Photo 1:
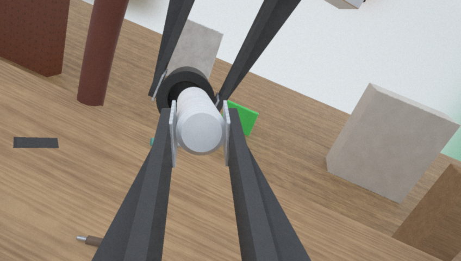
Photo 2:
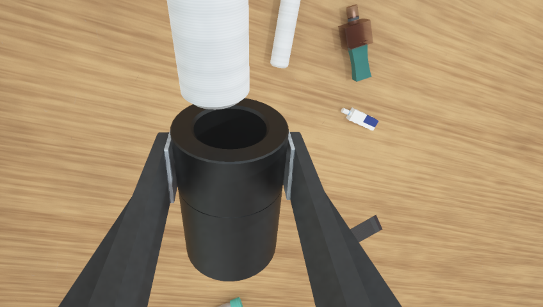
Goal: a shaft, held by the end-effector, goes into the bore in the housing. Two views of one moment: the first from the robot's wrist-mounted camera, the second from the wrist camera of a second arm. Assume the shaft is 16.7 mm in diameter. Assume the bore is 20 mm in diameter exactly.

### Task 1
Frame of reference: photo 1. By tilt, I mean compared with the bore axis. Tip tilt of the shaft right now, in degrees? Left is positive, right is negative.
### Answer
+2.3°
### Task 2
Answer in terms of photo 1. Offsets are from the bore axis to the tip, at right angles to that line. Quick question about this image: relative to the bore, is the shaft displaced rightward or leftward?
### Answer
It's displaced rightward.
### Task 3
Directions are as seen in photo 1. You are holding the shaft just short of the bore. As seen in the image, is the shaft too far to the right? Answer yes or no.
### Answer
Yes
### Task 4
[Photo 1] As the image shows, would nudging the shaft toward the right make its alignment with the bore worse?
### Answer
Yes
